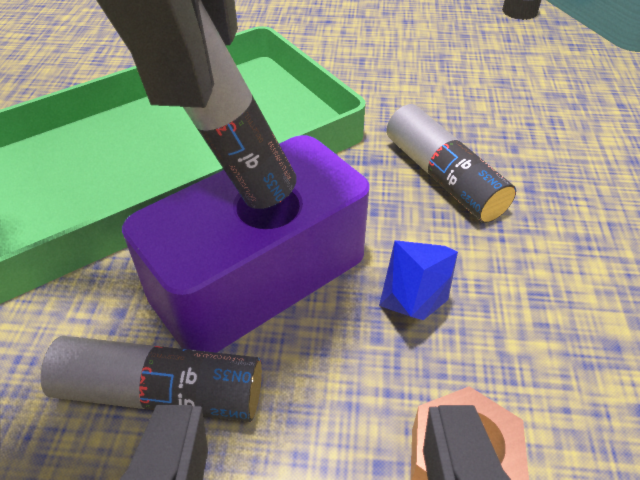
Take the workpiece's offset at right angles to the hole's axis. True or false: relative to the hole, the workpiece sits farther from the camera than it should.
True
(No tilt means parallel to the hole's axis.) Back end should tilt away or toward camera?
toward
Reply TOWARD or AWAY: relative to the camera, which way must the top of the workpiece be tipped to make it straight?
TOWARD
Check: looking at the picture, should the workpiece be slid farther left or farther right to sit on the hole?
Farther left
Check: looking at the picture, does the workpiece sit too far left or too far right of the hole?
Too far right
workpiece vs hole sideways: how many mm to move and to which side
1.5 mm, left
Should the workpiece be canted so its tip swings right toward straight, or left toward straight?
Left
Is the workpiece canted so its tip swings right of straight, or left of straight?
Right
